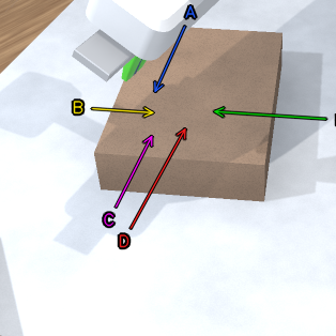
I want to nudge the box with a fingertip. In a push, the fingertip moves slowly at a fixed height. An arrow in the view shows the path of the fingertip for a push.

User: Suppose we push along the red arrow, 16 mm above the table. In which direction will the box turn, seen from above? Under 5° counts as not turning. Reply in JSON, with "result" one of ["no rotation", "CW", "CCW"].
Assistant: {"result": "no rotation"}
